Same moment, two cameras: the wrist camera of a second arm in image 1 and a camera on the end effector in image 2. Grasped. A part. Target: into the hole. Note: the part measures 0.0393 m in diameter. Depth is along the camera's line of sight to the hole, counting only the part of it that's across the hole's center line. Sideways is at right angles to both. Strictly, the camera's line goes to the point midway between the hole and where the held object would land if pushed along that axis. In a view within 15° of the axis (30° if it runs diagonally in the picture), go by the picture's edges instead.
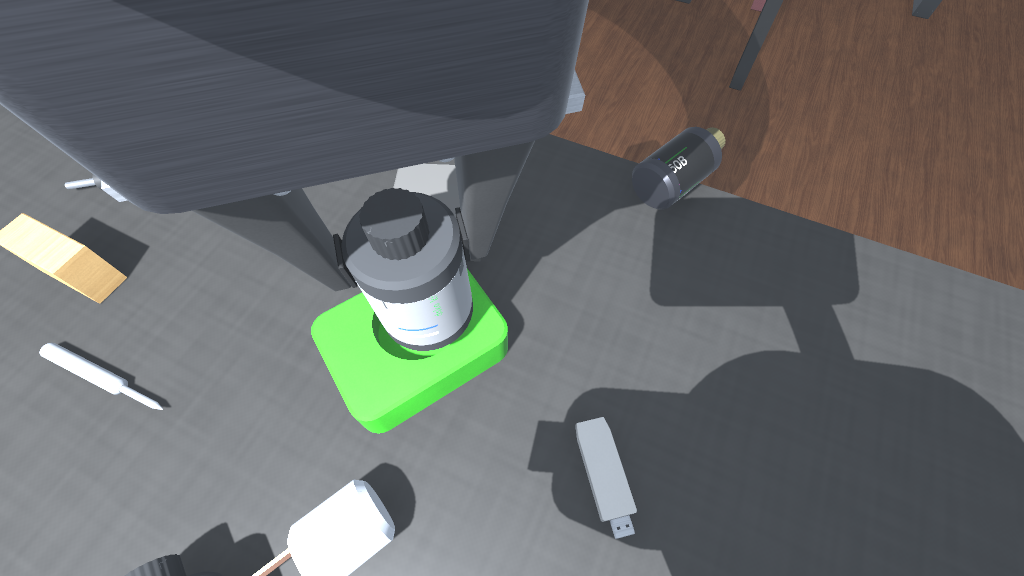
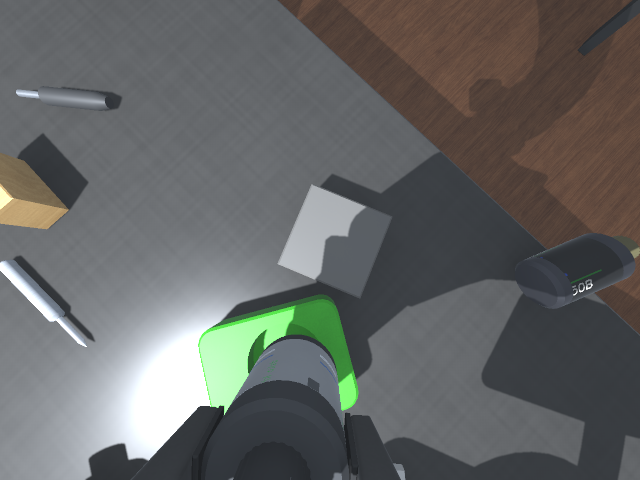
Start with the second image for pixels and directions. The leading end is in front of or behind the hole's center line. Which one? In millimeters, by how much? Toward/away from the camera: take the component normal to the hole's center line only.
Behind, 0.6 mm

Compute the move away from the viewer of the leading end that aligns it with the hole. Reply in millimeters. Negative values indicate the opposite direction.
-0.6

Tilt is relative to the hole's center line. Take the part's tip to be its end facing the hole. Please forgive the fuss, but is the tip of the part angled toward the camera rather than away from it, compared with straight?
Yes

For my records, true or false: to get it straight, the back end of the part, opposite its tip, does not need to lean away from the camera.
True

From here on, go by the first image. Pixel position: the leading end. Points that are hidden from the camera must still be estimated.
(428,310)

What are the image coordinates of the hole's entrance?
(417,318)

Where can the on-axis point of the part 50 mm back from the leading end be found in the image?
(404,248)

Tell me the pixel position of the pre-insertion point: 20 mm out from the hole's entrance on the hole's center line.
(408,296)

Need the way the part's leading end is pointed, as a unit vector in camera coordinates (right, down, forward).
[0.01, 0.47, 0.88]

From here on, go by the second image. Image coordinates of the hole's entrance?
(286,363)

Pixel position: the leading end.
(296,374)

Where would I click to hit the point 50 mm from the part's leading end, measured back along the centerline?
(278,455)

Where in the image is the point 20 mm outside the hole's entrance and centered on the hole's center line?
(280,381)

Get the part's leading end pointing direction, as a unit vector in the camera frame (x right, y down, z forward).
[0.01, 0.06, 1.00]

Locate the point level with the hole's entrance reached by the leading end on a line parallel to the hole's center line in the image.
(297,367)

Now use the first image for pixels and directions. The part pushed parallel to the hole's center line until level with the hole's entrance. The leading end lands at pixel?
(431,318)

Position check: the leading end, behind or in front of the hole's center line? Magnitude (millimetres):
In front, 2.5 mm

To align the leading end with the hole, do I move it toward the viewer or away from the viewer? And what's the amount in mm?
Away, 2.5 mm

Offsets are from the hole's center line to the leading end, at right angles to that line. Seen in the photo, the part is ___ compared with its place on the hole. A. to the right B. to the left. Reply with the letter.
A

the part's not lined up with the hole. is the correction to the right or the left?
to the left
